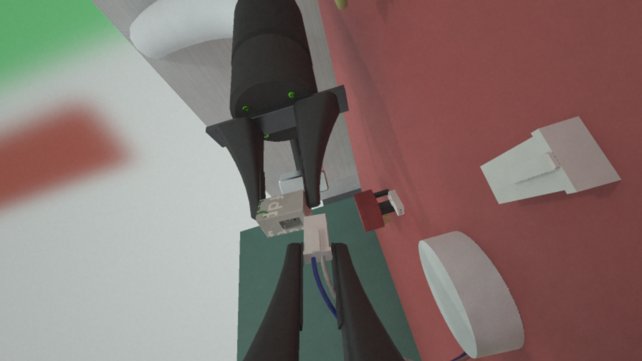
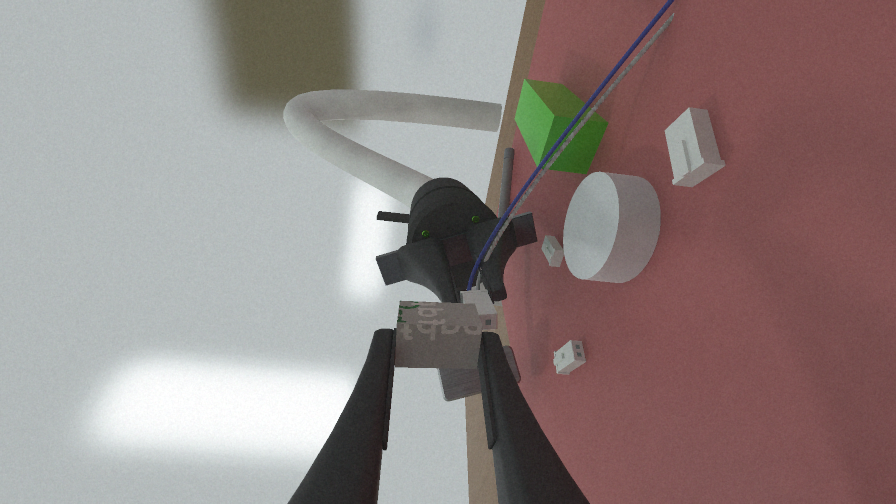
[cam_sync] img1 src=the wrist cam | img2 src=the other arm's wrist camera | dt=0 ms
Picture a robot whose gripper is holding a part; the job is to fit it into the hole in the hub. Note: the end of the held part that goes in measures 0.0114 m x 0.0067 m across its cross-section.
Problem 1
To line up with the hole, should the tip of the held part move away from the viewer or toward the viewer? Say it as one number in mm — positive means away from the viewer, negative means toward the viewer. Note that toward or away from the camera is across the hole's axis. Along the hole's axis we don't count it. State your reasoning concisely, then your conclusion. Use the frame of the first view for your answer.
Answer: The first view: tip at (315, 219), hole at (291, 223)
The second view: tip at (482, 322), hole at (446, 320)
Let g be the gap along the axis, d the offset away from the first view's camera, and s the offset to the right in the first view
s ≈ 13.2 mm
In the first view it looks -2.8 mm out along the axis: 0.77 g + 0.64 d - 0.04 s = -2.8
In the second view it looks -2.9 mm out along the axis: 0.52 g + 0.85 d + 0.1 s = -2.9
Solving: g = 2.4 mm, d = -6.4 mm
So: 6.4
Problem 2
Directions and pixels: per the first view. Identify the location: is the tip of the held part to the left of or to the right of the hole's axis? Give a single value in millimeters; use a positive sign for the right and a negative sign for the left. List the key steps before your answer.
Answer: Tip at (315, 219), hole at (291, 223)
Gap along the axis ≈ 2.4 mm
Pushed straight in, it lands at (315, 215)
Its miss has a component of 24.1 px to the right
Scale that way ≈ 1.83 px/mm
Offset = 24.1 / 1.83 = 13.2 mm
So: 13.2
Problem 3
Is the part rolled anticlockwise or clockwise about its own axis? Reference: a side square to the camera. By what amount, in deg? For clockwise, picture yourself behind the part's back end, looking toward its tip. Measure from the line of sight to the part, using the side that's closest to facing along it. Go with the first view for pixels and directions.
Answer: Anticlockwise, 7 deg
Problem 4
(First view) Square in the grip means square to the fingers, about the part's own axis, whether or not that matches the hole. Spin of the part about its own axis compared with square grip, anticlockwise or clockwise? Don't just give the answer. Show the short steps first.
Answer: Across its tip, its midline runs from (304, 220) to (325, 217)
Square in the fingers, that would run from (304, 218) to (326, 219)
So it's rolled about 13° anticlockwise
So: Anticlockwise
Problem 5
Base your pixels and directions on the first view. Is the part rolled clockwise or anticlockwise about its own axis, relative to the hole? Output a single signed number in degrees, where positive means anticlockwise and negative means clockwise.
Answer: -7
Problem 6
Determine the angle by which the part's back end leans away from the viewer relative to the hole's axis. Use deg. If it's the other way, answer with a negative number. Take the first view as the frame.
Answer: -3
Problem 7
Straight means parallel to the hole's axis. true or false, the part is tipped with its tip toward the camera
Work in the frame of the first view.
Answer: false
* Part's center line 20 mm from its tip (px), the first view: (317, 250)
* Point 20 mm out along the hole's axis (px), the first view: (289, 255)
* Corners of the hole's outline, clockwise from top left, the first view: (278, 221), (299, 217), (303, 225), (283, 229)
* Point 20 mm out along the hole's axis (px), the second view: (442, 296)
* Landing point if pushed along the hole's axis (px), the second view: (484, 326)
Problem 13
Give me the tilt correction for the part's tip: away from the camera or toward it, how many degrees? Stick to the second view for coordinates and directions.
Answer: Away from the camera, 3°
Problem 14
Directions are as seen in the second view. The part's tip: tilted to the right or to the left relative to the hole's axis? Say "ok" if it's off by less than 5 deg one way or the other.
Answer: ok
